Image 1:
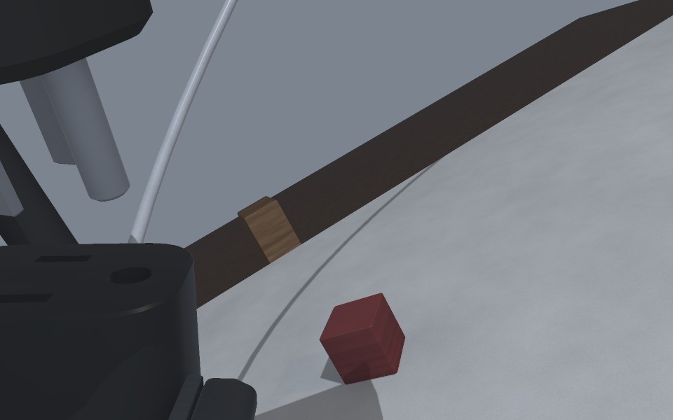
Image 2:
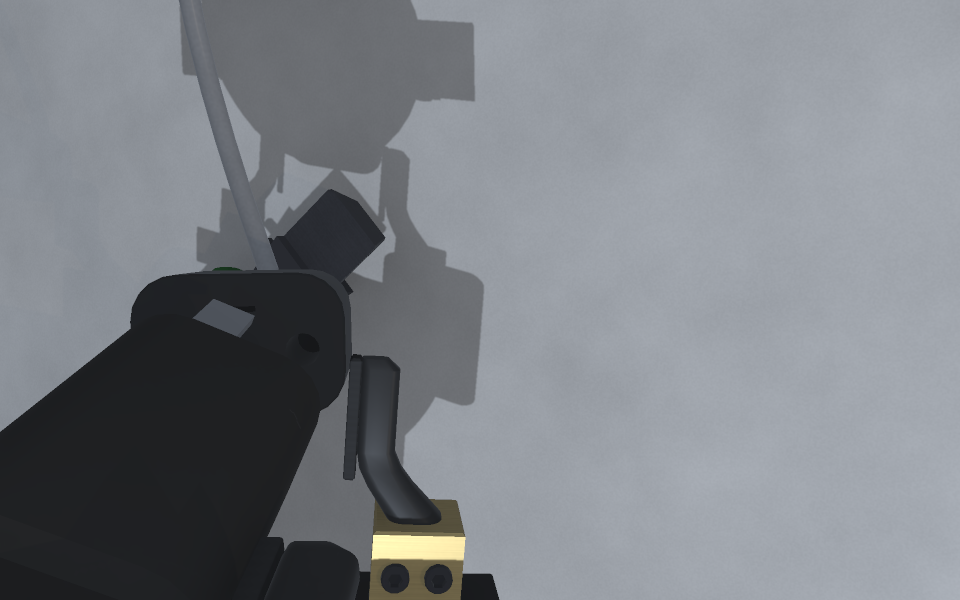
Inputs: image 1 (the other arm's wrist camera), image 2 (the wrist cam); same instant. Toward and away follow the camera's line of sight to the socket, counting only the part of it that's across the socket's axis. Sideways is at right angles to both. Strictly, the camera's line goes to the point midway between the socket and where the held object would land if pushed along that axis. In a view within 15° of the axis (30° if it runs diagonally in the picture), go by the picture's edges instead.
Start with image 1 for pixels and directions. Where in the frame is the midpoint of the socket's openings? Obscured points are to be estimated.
(84, 276)

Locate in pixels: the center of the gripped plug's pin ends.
(72, 189)

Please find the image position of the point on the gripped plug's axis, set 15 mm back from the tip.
(23, 70)

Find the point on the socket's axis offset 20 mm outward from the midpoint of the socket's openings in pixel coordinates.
(64, 121)

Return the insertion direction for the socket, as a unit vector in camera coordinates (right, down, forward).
[-0.02, 0.96, 0.28]

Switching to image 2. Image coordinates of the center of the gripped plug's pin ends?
(252, 360)

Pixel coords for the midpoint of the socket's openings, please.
(266, 350)

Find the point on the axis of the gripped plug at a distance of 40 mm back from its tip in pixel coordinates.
(130, 522)

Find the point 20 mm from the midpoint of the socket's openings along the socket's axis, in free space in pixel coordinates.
(242, 370)

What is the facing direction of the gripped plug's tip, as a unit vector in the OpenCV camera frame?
[0.02, -0.33, 0.94]

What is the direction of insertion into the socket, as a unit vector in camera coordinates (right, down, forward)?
[-0.12, -0.07, 0.99]

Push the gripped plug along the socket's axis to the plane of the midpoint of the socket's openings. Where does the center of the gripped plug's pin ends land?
(265, 349)

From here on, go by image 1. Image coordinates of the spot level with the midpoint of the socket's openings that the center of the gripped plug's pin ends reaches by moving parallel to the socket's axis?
(83, 275)

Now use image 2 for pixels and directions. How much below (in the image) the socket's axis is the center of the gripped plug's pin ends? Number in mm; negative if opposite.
0

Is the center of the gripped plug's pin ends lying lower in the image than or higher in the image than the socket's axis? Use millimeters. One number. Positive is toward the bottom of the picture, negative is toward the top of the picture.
0

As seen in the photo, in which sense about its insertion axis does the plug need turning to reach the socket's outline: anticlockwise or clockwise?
anticlockwise

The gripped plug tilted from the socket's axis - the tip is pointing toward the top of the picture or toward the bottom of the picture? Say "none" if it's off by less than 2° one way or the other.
Up

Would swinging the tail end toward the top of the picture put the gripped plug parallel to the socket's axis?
Yes
